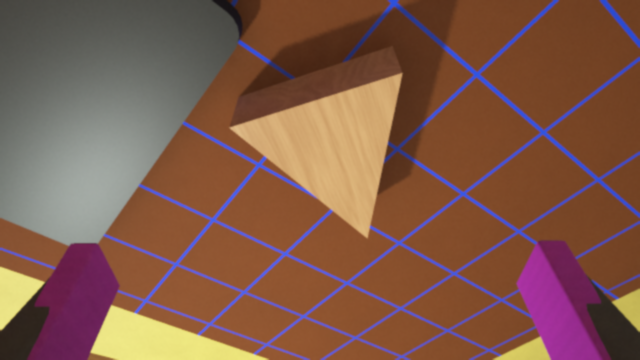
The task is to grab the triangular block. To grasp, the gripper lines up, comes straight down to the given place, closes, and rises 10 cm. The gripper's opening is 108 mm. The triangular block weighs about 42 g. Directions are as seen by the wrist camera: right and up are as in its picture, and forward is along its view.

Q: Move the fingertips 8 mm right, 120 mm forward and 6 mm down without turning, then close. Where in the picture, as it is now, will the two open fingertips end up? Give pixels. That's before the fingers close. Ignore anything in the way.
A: (235, 231) and (431, 230)

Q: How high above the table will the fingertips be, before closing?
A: 6 mm

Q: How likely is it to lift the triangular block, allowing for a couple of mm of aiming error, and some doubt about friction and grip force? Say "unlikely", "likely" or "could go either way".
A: unlikely

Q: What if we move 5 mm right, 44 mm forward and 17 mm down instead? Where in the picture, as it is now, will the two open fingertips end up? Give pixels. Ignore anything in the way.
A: (184, 285) and (477, 284)

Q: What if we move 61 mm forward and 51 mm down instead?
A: (187, 357) and (450, 355)

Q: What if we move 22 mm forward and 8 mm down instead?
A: (146, 277) and (490, 275)

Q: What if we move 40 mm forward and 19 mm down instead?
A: (168, 295) and (469, 293)

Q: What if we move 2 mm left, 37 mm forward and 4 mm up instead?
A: (159, 230) and (467, 228)

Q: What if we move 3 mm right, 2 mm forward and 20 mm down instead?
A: (124, 339) and (532, 336)

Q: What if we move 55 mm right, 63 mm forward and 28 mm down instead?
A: (320, 300) and (581, 298)
